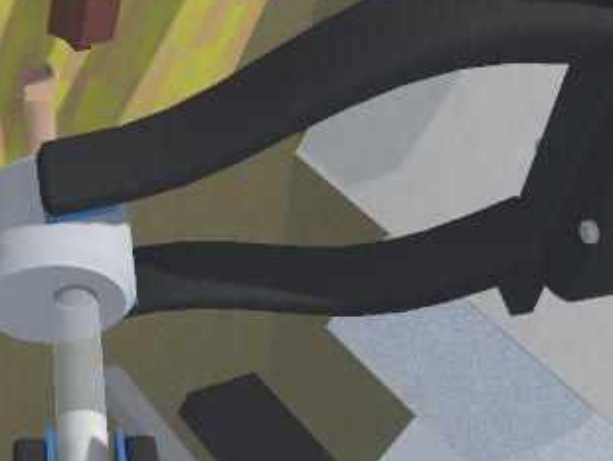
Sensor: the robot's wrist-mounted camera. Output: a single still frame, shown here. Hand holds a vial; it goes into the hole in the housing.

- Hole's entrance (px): [74, 297]
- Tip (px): [74, 293]
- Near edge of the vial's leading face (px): [74, 287]
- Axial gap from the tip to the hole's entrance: 9 mm
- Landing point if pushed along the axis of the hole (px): [72, 253]
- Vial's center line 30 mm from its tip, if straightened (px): [82, 442]
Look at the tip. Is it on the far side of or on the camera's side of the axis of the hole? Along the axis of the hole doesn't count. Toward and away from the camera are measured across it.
Camera's side
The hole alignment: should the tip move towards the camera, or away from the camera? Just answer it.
Away
